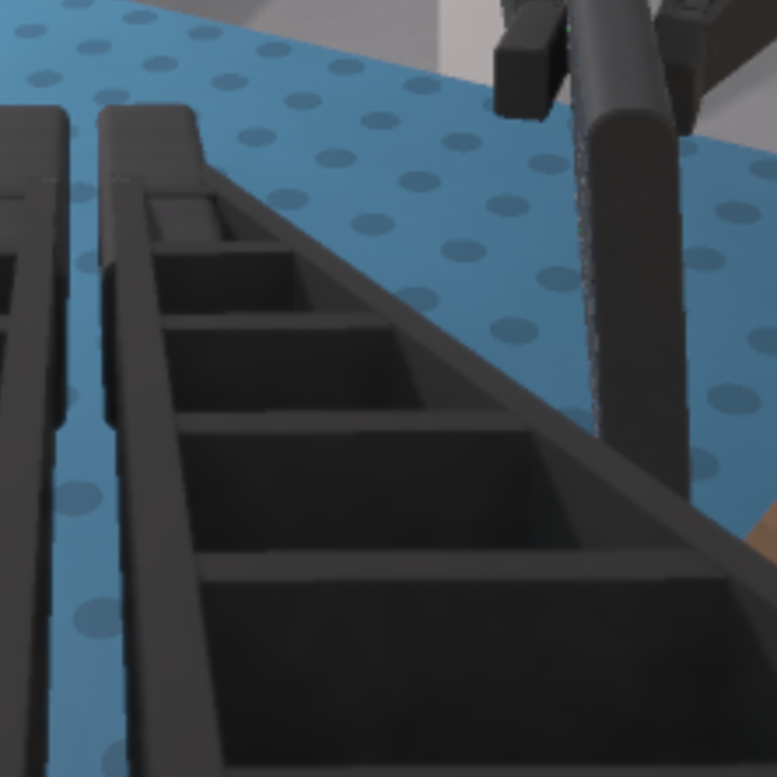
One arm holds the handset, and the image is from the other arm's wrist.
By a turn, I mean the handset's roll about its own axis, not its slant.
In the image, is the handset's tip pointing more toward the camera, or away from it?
toward

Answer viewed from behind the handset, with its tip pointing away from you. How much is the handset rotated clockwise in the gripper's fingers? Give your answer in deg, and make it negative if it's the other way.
3
